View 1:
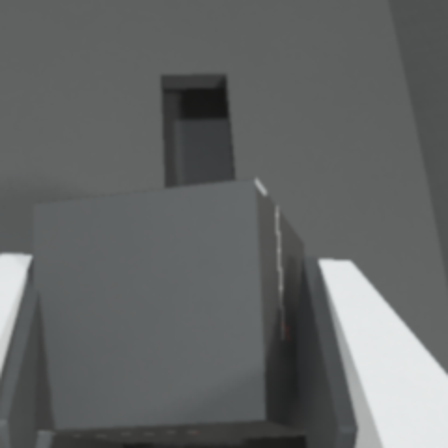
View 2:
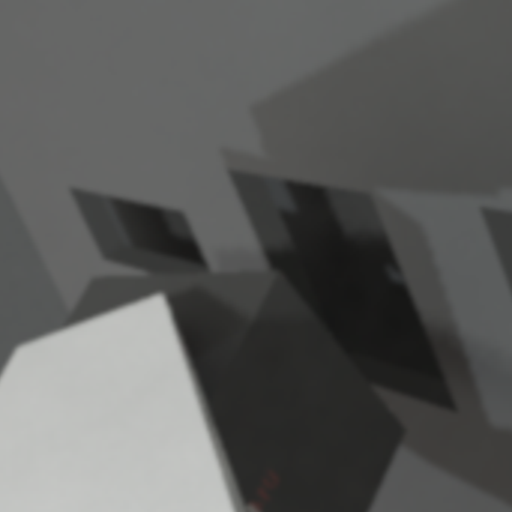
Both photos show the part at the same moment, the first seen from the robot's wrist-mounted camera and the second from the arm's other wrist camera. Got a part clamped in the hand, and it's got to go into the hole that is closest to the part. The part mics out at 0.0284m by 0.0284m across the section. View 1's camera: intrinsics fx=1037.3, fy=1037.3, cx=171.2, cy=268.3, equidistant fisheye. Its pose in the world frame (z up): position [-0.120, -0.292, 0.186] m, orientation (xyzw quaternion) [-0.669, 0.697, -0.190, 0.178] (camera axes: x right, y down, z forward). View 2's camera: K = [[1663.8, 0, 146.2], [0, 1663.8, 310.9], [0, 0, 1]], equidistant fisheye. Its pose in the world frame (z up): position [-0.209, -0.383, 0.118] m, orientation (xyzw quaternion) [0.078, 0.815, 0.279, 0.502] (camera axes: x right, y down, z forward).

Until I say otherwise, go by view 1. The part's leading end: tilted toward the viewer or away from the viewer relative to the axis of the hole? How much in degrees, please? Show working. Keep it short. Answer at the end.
Leading end at [215, 344]
30 mm back along its center line: [155, 313]
If it were straight, that would be at [226, 239]
The difference has a component of 69.5 px toward the viewer
At about 7.05 px/mm, that's 69.5 / 7.05 = 9.9 mm
Its tail end leans asin(9.9 / 30) = 19° that way, so its leading end points away from the viewer
Final answer: Away, 19°

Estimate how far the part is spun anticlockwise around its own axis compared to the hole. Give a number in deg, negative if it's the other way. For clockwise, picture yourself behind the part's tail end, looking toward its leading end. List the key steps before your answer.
Across its leading end, its midline runs from [212, 252] to [218, 439]
Matched to the hole, that would run from [207, 252] to [223, 439]
So it's rolled about 3° clockwise
Final answer: -3

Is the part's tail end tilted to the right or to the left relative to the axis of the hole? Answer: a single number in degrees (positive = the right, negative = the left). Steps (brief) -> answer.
Leading end at [215, 344]
30 mm back along its center line: [155, 313]
If it were straight, that would be at [226, 239]
The difference has a component of 62.1 px to the left
At about 8.11 px/mm, that's 62.1 / 8.11 = 7.7 mm
Its tail end leans asin(7.7 / 30) = 15° that way, so its leading end points to the right
Final answer: -15

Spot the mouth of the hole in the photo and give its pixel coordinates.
[211, 383]

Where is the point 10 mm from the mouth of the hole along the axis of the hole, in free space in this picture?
[214, 356]

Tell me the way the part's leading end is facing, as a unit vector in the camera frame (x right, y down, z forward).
[0.28, 0.20, 0.94]

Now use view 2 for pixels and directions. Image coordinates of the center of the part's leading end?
[249, 352]

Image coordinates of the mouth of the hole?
[339, 287]

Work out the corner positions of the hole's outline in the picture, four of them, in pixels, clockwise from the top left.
[226, 169], [370, 193], [459, 413], [313, 365]

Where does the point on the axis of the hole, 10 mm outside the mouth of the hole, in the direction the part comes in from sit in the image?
[276, 333]

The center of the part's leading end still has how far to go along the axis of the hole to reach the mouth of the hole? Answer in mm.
14.1 mm

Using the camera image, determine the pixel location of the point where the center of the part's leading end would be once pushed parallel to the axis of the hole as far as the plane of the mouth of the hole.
[339, 287]

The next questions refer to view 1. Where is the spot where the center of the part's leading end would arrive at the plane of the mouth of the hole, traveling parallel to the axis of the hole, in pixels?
[211, 382]

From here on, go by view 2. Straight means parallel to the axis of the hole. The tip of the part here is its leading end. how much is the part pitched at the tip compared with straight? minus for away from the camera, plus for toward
-7°

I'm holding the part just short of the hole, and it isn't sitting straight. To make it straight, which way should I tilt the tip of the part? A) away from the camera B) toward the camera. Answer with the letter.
B
